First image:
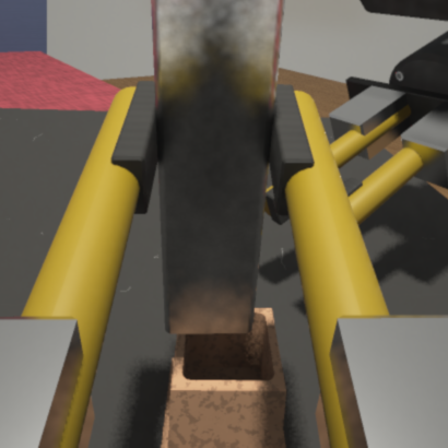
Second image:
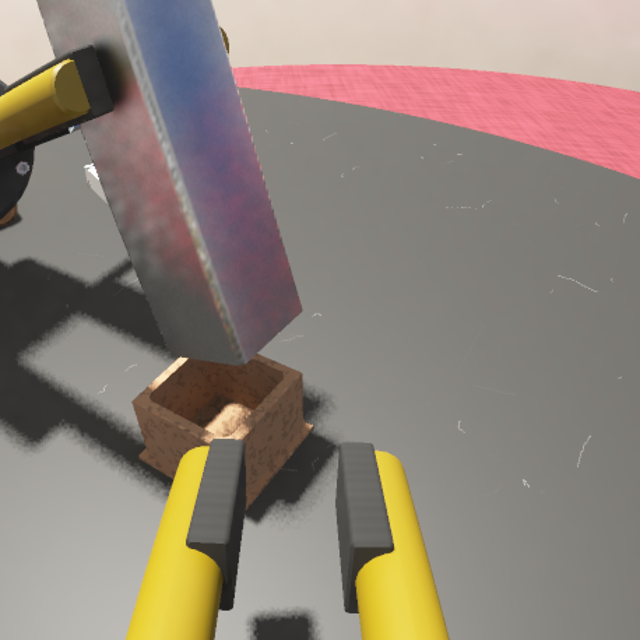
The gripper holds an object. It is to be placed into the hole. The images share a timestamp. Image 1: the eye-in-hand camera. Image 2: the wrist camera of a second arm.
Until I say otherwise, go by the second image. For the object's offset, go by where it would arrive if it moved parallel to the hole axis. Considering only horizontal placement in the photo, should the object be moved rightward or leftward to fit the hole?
It should be moved leftward.
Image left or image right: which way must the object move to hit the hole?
Image left
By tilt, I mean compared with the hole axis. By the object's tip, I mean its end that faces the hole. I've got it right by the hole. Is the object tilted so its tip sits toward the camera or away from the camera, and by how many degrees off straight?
Tip toward the camera, 14°
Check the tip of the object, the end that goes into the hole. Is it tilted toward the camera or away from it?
Toward the camera
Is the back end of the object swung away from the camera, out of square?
Yes
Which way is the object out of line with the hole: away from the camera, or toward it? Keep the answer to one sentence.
It is out of line away from the camera.
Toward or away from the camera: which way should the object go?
Toward the camera
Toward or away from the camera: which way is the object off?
Away from the camera
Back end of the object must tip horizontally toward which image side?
Right
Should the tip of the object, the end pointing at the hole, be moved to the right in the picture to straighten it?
No
